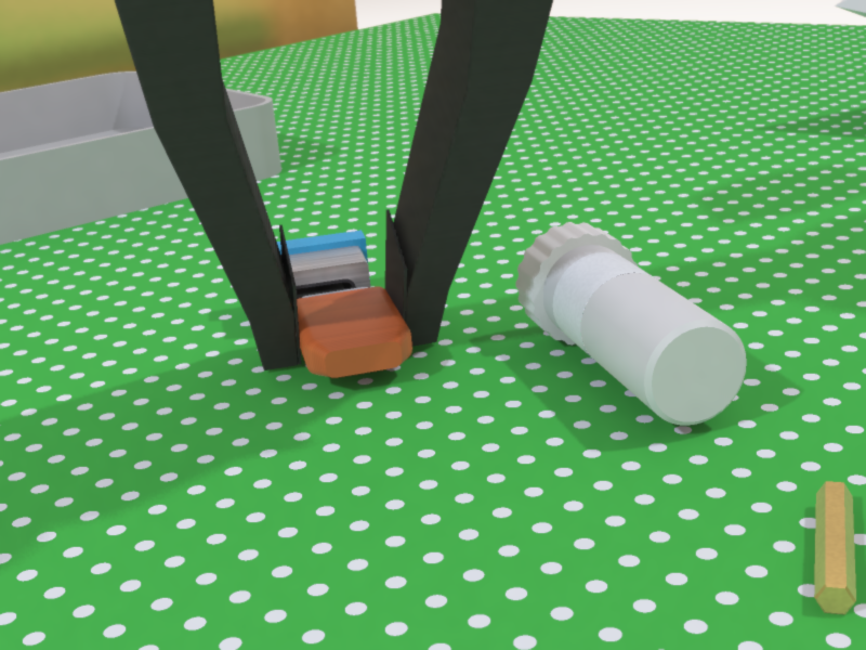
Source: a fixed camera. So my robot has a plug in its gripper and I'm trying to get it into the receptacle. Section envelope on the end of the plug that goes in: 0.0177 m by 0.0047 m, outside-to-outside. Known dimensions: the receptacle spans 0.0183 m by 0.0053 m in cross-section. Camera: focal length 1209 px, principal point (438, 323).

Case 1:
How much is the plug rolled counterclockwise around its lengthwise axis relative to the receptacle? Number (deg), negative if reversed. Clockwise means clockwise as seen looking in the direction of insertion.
0
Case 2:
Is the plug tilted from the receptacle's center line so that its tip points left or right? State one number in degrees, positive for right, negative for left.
-1
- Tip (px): (335, 300)
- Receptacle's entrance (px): (316, 296)
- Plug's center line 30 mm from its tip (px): (356, 343)
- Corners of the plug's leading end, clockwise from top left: (299, 296), (370, 285), (372, 303), (301, 314)
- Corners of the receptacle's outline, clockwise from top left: (278, 291), (351, 280), (354, 300), (281, 311)
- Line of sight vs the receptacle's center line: 20 degrees
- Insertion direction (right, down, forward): [-0.20, -0.34, 0.92]
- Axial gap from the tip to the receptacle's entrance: 3.9 mm
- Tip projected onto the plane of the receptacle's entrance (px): (333, 294)
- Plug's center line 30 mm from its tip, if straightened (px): (352, 342)
